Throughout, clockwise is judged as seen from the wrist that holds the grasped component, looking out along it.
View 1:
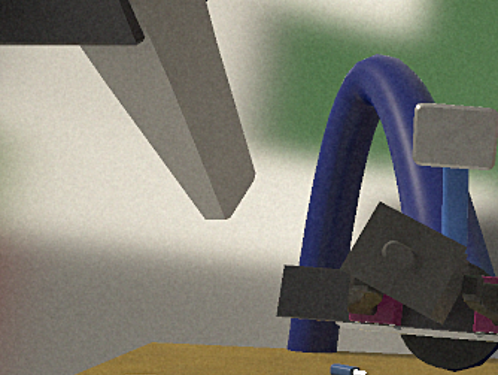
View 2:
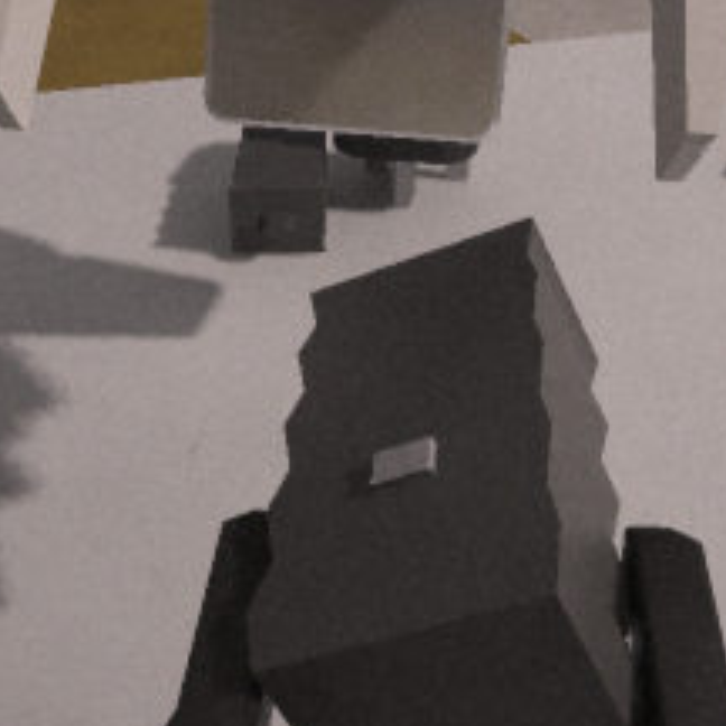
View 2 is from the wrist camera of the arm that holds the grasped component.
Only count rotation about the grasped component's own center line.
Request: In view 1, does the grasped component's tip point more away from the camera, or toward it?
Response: Toward
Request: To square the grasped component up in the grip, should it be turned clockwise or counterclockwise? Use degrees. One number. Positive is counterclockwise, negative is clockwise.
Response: -24
